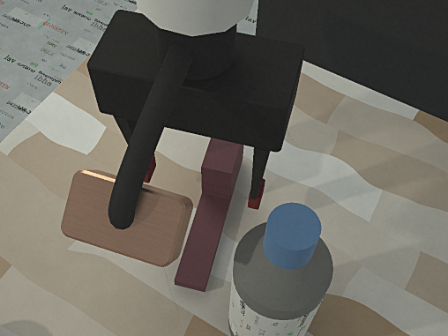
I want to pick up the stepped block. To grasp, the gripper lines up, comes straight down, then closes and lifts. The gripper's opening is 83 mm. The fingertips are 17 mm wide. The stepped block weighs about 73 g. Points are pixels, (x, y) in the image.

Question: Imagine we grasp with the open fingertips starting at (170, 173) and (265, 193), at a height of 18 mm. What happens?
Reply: It's held firmly, and lifts cleanly.
